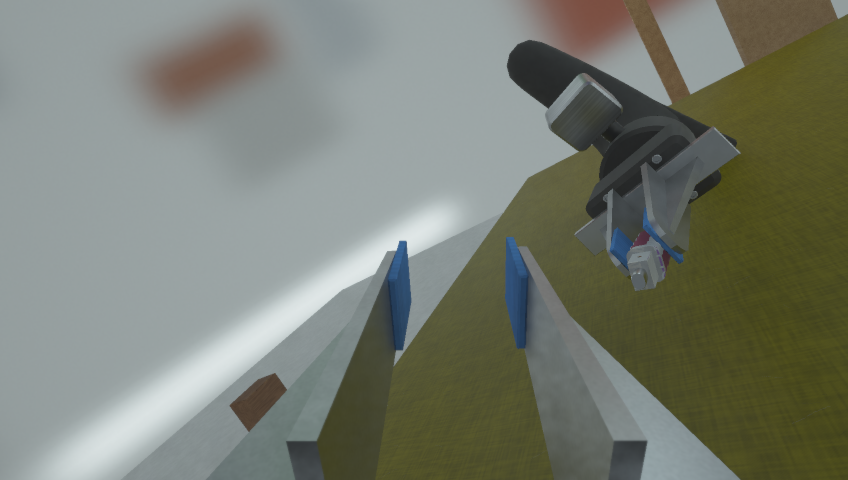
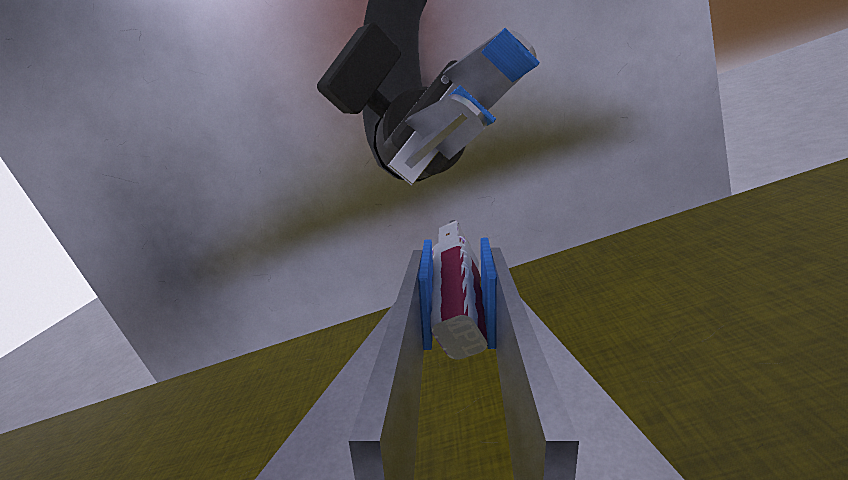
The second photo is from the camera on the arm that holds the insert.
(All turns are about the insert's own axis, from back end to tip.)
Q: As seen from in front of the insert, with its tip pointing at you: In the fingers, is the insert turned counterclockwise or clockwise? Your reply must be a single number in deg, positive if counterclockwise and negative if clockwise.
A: -25
